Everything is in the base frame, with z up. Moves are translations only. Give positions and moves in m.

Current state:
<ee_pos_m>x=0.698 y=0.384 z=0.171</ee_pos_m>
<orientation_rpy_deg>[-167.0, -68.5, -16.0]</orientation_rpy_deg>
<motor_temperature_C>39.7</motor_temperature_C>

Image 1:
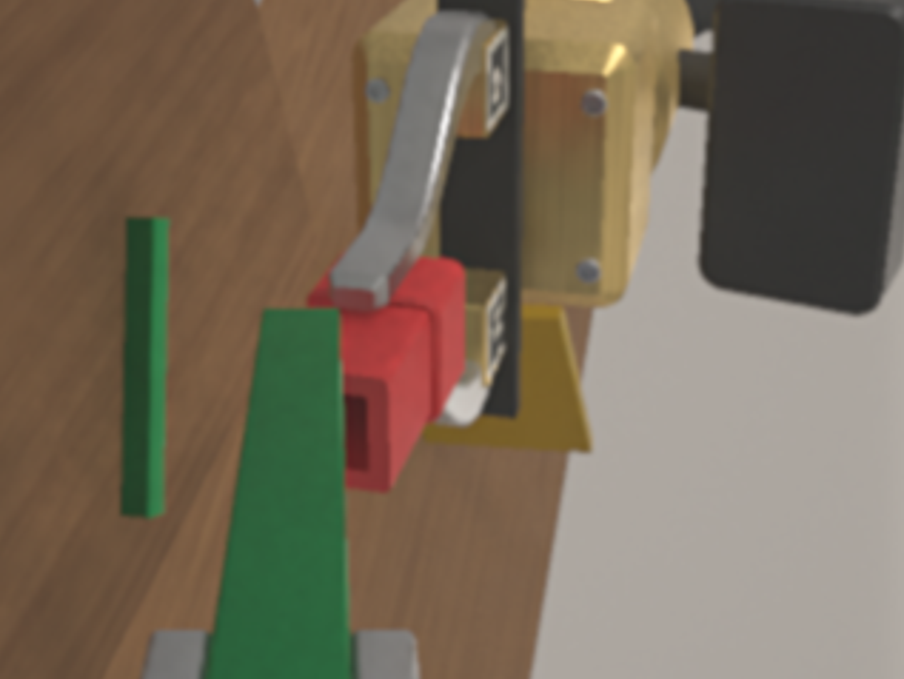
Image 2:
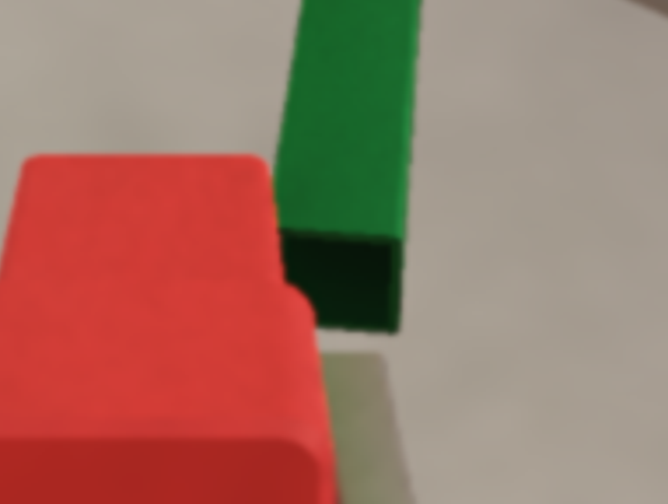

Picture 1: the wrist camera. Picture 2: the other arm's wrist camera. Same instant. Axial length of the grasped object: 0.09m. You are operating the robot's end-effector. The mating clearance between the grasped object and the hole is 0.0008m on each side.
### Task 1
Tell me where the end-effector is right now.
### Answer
x=0.698 y=0.384 z=0.171
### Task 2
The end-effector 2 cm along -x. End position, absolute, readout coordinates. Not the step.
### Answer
x=0.678 y=0.384 z=0.171
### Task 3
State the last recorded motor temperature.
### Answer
39.7 C
